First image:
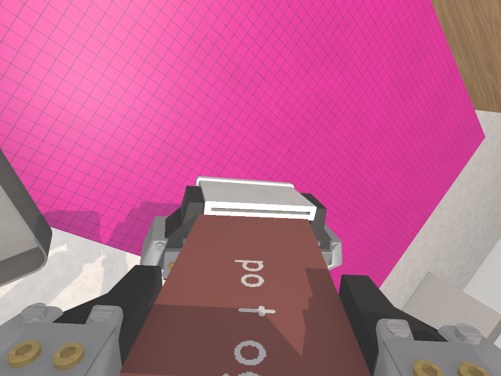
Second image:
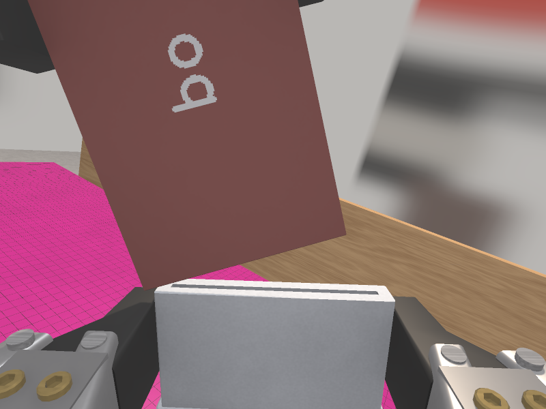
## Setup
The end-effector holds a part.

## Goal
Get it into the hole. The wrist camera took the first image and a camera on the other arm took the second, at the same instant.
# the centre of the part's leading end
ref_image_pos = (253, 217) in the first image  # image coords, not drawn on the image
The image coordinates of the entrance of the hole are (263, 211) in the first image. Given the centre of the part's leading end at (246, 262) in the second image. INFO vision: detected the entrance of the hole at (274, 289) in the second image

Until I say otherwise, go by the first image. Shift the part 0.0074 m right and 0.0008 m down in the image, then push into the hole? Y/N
No. Swing the part's back end 16° right, pivoting on its tip. Twist it 7° clockwise, as seen from its back end. Then make that move, and slide it straight in.
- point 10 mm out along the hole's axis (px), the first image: (268, 219)
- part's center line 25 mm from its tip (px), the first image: (252, 241)
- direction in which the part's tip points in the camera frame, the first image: [0.03, -0.31, 0.95]
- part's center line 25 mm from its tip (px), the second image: (218, 169)
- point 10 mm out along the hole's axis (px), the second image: (275, 254)
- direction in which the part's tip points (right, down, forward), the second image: [0.25, 0.94, 0.25]
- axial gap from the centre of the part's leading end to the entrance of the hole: 0.0076 m
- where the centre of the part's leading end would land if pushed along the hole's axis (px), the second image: (246, 288)
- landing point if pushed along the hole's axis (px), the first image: (249, 211)
